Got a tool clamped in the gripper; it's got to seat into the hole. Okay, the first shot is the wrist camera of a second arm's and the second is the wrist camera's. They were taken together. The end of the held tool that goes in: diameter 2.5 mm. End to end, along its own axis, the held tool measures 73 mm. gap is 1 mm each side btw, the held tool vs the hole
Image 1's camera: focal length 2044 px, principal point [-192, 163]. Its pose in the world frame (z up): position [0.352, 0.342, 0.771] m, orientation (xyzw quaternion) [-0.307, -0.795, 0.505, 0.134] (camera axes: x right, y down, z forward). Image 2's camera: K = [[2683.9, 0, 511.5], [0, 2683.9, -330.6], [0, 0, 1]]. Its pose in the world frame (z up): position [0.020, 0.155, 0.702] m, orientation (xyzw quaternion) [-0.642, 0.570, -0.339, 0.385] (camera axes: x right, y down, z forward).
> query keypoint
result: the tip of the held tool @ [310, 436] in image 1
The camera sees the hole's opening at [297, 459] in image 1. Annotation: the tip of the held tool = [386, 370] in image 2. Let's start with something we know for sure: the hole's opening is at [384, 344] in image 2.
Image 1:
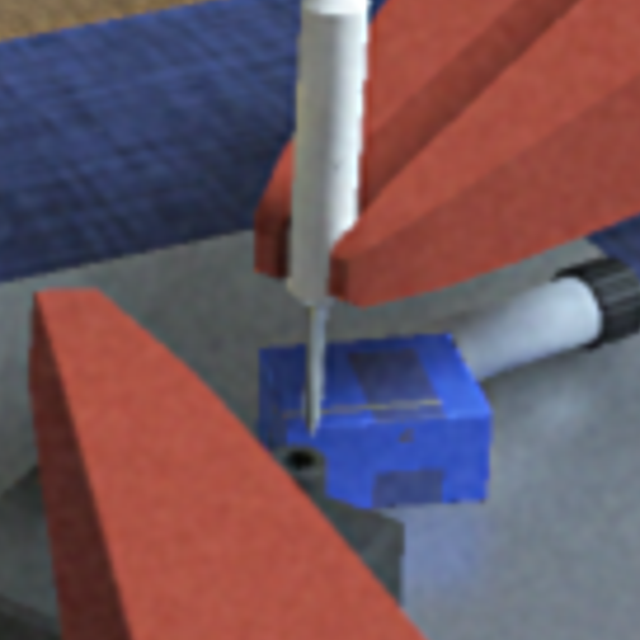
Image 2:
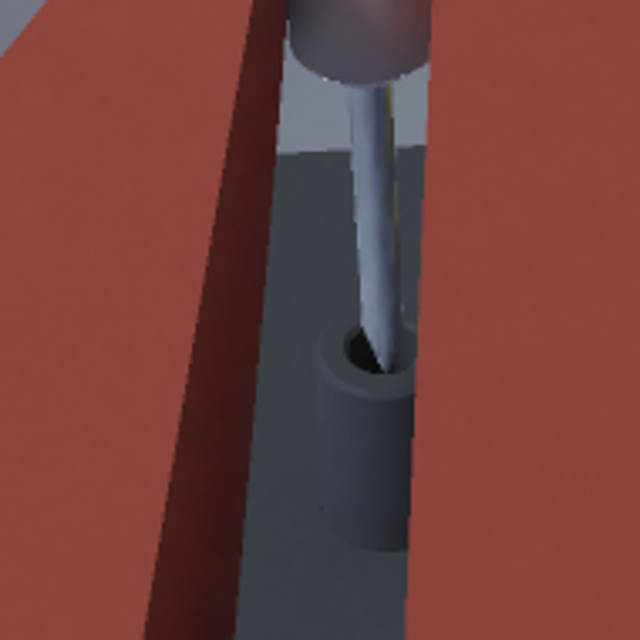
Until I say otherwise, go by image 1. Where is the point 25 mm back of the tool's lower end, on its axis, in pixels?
[318, 294]
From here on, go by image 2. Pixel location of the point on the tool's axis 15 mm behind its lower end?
[375, 183]
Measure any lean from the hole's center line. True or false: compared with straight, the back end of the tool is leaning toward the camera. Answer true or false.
true
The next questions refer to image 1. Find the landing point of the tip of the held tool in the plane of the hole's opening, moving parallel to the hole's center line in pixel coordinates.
[310, 445]
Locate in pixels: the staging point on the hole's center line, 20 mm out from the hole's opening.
[298, 347]
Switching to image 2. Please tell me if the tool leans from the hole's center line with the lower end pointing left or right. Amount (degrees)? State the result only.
1.1° right
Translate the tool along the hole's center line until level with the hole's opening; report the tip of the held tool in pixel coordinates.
[387, 391]
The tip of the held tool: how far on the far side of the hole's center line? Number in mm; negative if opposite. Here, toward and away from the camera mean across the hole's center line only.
-4.2
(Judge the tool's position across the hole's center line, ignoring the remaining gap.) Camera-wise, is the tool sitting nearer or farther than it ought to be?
nearer
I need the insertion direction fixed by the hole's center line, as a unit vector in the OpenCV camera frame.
[0.00, 0.88, 0.47]
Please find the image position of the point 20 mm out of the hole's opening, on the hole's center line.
[376, 91]
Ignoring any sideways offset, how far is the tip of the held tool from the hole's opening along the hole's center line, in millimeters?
1.7 mm
